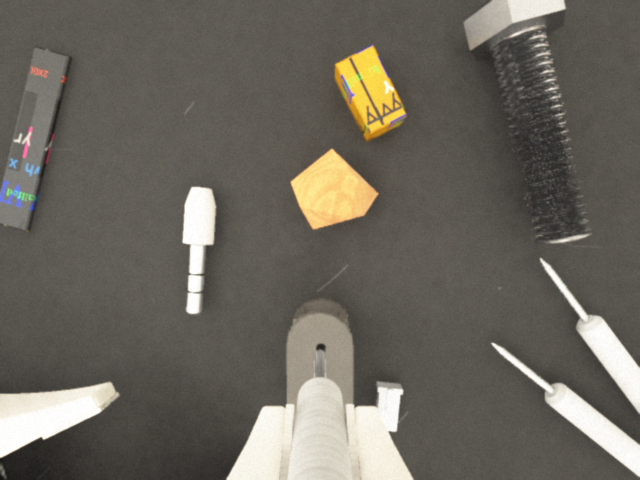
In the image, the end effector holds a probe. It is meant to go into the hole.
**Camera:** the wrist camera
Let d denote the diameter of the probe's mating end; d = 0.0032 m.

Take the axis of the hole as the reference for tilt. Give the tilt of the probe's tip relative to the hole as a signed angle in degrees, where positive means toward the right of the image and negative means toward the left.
-2°
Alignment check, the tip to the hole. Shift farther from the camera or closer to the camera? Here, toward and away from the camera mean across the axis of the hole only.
farther
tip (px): (319, 349)
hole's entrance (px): (321, 348)
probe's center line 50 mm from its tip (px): (319, 436)
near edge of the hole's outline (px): (321, 343)
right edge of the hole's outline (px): (326, 348)
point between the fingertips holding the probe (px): (319, 425)
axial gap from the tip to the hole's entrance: 15.4 mm
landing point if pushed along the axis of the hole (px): (321, 335)
